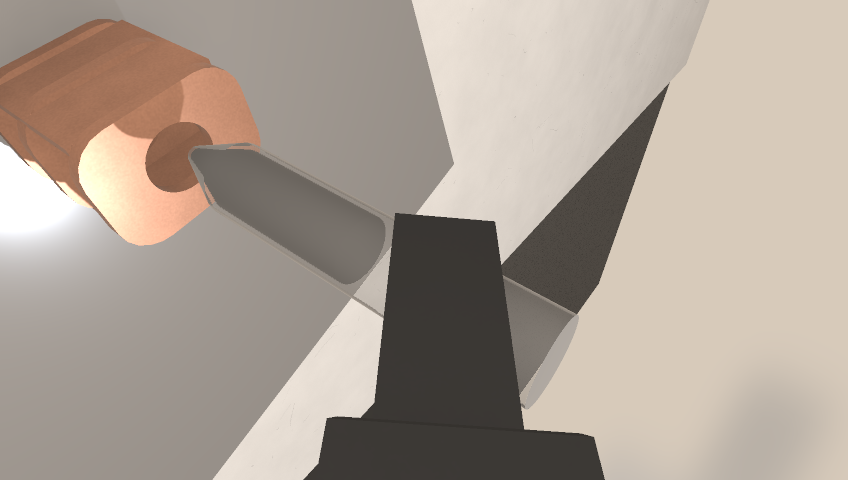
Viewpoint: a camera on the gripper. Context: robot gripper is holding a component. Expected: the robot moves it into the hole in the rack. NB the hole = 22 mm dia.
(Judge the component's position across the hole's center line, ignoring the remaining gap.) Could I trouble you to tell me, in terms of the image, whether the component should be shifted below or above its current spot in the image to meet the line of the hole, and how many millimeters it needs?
Below, 3.0 mm
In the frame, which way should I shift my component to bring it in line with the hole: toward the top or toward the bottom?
bottom
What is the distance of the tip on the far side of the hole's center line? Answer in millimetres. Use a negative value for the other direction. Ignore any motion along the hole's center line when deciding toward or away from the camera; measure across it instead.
-3.3
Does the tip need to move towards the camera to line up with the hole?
No
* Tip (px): (196, 154)
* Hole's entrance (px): (181, 157)
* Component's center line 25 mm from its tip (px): (254, 188)
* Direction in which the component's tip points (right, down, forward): [-0.80, -0.43, 0.43]
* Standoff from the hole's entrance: 8.3 mm
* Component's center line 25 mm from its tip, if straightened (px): (254, 188)
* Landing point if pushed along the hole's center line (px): (178, 144)
